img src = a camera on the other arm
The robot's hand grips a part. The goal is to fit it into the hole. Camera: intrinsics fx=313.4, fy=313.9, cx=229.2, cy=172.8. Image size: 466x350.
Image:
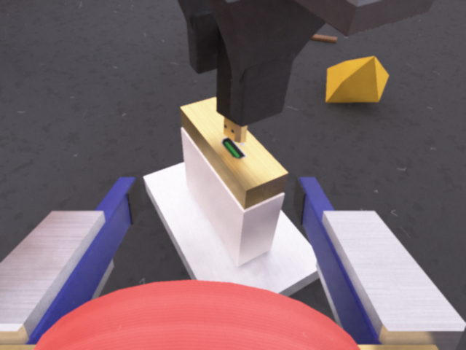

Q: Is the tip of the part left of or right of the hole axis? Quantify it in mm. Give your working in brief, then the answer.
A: Tip at (233, 137), hole at (232, 148)
Gap along the axis ≈ 3.8 mm
Pushed straight in, it lands at (232, 144)
Its miss has a component of 0.3 px right
Scale that way ≈ 2.25 px/mm
Offset = 0.3 / 2.25 = 0.1 mm
So: 0.1 mm right
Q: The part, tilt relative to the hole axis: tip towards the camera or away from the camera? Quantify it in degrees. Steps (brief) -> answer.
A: Tip at (233, 137)
10 mm back along its center line: (234, 115)
If it were straight, that would be at (234, 118)
The difference has a component of 4.2 px away from the camera
At about 1.41 px/mm, that's 4.2 / 1.41 = 3.0 mm
Its back end leans asin(3.0 / 10) = 17° that way, so its tip points towards the camera
So: 17 deg towards
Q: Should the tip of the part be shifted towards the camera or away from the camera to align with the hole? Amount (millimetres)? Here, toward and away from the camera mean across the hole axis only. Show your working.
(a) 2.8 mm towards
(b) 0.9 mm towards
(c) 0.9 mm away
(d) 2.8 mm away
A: Tip at (233, 137), hole at (232, 148)
Gap along the axis ≈ 3.8 mm
Pushed straight in, it lands at (232, 144)
Its miss has a component of 4.1 px away from the camera
Scale that way ≈ 1.48 px/mm
Offset = 4.1 / 1.48 = 2.8 mm
So: a
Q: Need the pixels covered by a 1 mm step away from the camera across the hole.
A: 1.5
